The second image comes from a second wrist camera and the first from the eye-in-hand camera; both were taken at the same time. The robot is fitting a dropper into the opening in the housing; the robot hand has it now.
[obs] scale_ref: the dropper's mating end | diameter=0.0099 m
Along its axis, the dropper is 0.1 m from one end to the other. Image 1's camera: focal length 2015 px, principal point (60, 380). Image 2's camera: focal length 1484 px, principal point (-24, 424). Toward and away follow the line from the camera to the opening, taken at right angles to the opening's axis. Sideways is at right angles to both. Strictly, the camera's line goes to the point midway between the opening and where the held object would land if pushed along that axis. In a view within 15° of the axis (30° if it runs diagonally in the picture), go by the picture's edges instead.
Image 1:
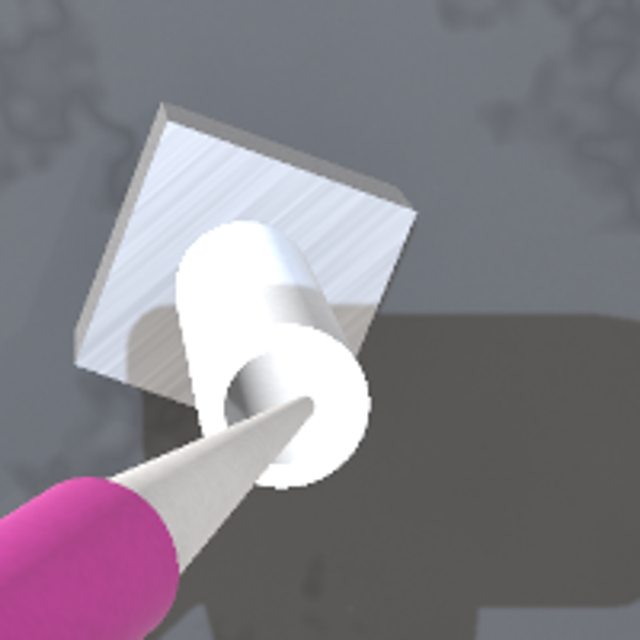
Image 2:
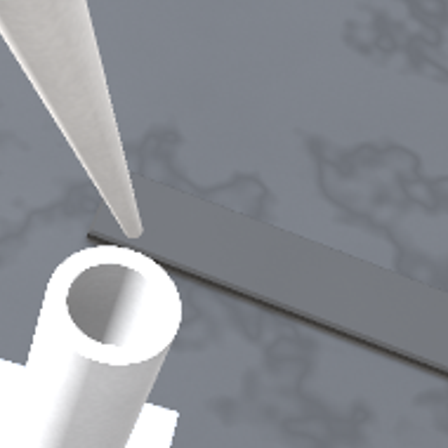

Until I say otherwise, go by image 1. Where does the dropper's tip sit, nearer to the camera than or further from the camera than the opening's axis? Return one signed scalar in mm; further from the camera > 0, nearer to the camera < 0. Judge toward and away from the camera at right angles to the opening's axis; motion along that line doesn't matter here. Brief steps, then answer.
Image 1: leading end at (305, 405), opening at (283, 407)
Image 2: leading end at (134, 231), opening at (113, 304)
Let g be the gap along the axis, d the offset away from image 1's camera, and s the offset to the right in image 1
s ≈ 1.9 mm
In image 1 it looks 0.5 mm out along the axis: 0.3 g + 0.95 d - 0.02 s = 0.5
In image 2 it looks 8.6 mm out along the axis: 0.54 g - 0.61 d + 0.58 s = 8.6
Solving: g = 10.7 mm, d = -2.8 mm
=> -2.8
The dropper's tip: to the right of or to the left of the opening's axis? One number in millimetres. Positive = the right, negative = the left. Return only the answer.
1.9
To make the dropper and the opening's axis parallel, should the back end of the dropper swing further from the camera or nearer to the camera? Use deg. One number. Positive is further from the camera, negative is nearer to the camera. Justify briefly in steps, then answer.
Leading end at (305, 405)
50 mm back along its center line: (82, 572)
If it were straight, that would be at (385, 619)
The difference has a component of 118.7 px nearer to the camera
At about 13.8 px/mm, that's 118.7 / 13.8 = 8.6 mm
Its back end leans asin(8.6 / 50) = 10° that way, so its leading end points further from the camera
=> 10
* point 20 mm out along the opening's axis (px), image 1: (306, 473)
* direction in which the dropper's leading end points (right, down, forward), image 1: [0.41, -0.22, 0.88]
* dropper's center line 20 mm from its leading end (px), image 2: (90, 128)
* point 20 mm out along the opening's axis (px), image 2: (147, 209)
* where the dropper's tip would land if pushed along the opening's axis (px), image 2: (117, 280)
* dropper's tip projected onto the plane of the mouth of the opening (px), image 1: (293, 373)
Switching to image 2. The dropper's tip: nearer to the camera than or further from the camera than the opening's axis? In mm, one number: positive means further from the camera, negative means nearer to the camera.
3.4
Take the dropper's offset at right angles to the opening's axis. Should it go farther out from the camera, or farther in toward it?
Farther in toward the camera, 3.4 mm.
